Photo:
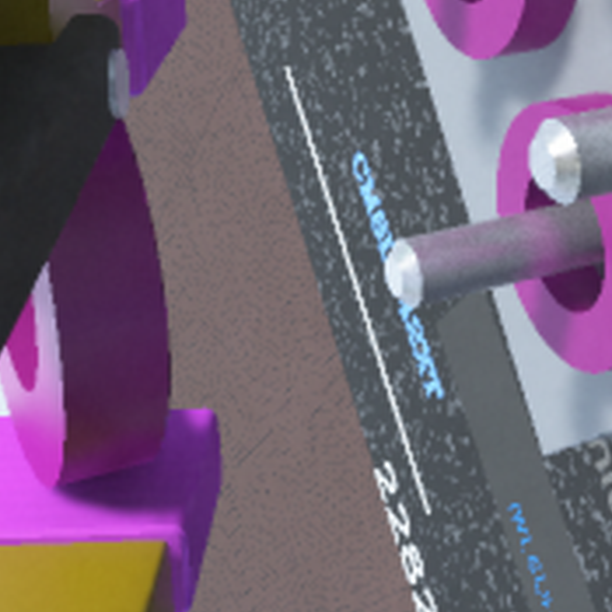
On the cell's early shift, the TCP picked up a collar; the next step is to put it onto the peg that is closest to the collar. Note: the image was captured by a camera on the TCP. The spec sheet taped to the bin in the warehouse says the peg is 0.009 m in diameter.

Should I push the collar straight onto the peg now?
Yes. It's lined up and straight, so push it straight on.
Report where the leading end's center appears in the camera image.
(106, 254)
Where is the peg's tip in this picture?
(541, 164)
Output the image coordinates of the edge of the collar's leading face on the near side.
(158, 243)
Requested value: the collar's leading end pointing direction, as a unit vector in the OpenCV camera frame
[0.90, -0.15, 0.42]
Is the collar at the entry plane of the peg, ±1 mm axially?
no
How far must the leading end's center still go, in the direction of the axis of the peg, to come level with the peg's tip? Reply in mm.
46.1 mm
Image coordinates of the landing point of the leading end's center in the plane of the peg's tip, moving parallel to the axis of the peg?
(548, 162)
